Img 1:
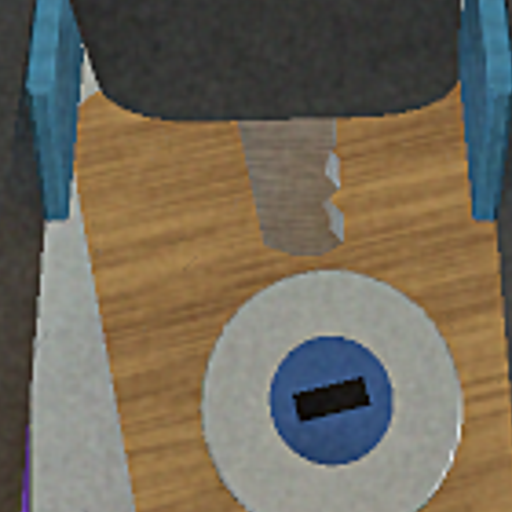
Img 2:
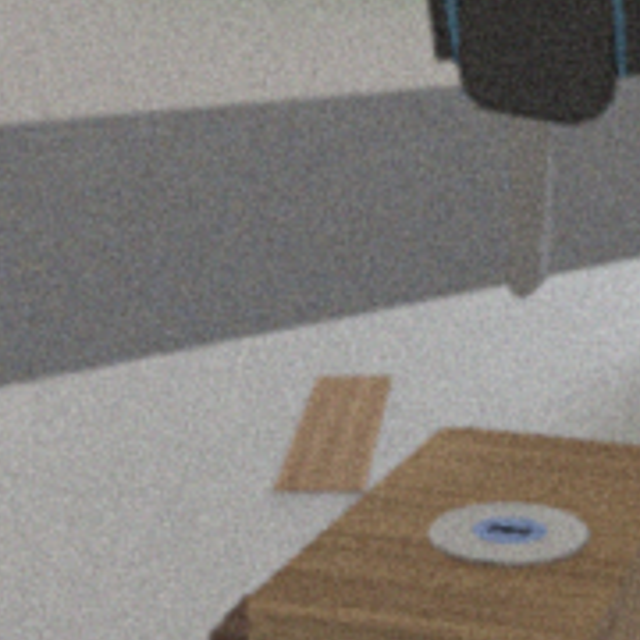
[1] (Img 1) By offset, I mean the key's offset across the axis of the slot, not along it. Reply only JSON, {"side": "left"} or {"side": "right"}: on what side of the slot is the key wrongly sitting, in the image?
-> {"side": "left"}
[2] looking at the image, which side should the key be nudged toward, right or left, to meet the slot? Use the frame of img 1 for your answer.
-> right
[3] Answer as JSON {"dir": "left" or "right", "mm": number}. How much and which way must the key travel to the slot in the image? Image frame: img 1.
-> {"dir": "right", "mm": 3}
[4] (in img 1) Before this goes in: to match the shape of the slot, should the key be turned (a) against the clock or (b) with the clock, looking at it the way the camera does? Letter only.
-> a
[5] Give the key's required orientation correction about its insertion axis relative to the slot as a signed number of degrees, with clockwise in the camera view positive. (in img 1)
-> -13°
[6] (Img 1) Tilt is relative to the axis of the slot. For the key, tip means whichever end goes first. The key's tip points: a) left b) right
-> b
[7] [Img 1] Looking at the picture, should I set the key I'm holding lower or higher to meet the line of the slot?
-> lower
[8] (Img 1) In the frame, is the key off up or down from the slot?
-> up
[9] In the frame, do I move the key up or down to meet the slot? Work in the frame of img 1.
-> down
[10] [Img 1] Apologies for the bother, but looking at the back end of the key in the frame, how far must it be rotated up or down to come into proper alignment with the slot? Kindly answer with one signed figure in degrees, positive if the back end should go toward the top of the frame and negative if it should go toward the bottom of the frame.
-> -4°
